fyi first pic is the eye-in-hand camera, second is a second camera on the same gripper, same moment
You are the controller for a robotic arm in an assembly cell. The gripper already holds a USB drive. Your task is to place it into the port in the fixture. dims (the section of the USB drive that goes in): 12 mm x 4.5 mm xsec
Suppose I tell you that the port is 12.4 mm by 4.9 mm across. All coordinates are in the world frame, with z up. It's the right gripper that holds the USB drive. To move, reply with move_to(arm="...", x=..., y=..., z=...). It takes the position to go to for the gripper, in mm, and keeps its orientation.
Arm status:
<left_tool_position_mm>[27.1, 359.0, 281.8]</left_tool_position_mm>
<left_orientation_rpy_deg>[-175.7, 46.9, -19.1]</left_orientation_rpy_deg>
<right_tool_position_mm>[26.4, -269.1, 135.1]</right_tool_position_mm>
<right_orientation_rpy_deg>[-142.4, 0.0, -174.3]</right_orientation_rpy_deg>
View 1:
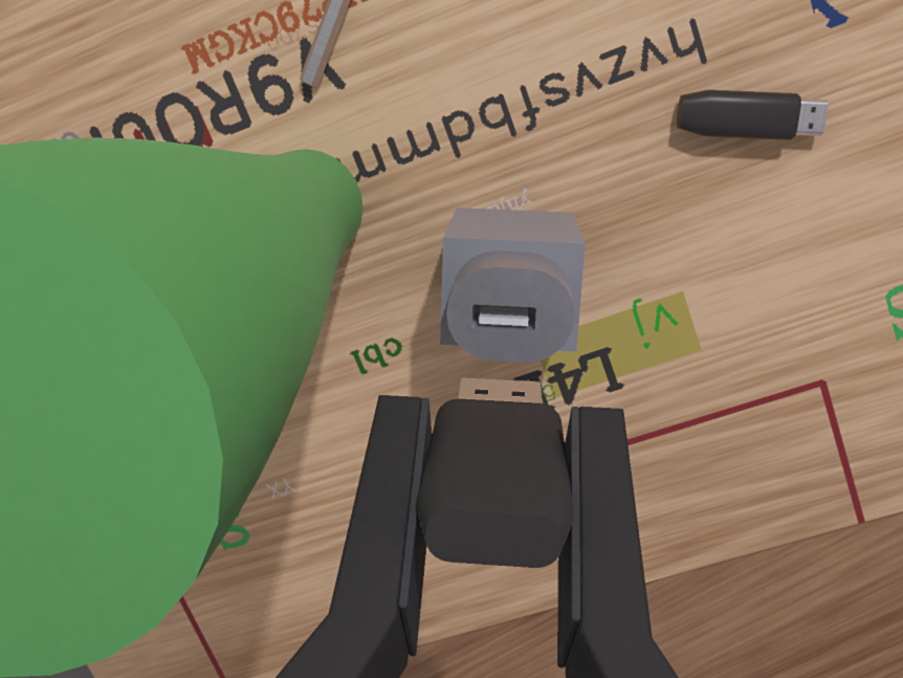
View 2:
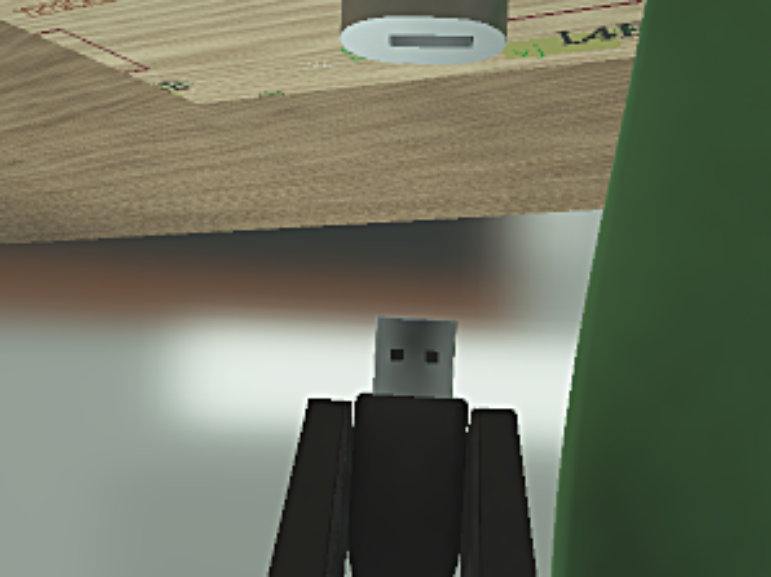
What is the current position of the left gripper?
[27.1, 359.0, 281.8]
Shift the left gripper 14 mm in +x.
move_to(arm="left", x=41.1, y=359.0, z=281.8)
